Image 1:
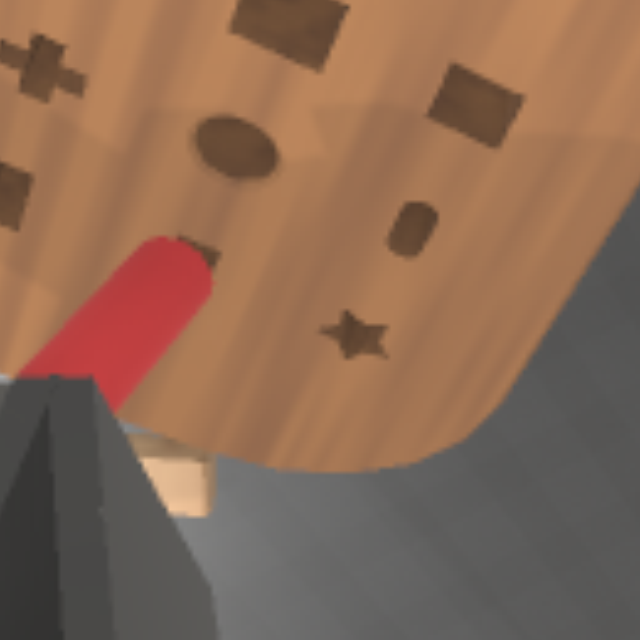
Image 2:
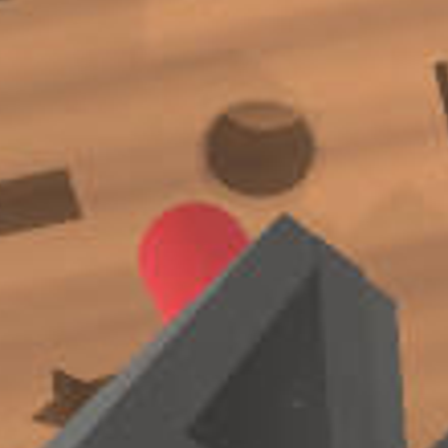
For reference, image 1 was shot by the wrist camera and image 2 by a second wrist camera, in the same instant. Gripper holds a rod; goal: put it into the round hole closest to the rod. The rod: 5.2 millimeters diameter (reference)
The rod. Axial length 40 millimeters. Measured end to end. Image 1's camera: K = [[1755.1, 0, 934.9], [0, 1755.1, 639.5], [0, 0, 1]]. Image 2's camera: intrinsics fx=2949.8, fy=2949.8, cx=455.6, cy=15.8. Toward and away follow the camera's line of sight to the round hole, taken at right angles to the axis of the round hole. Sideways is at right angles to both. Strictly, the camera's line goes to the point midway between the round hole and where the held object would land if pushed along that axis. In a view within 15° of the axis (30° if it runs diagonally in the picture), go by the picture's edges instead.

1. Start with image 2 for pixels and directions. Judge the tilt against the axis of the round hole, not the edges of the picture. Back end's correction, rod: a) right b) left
b
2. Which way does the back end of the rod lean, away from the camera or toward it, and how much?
Toward the camera, 15 degrees.
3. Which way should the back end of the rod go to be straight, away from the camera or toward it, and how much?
Away from the camera, 15 degrees.
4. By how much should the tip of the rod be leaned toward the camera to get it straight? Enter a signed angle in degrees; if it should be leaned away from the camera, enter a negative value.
15°
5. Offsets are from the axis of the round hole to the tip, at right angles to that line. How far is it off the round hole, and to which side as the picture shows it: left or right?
2.8 mm to the left
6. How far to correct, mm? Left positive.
-2.8 mm
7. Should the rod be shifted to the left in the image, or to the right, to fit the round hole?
It should be shifted to the right.
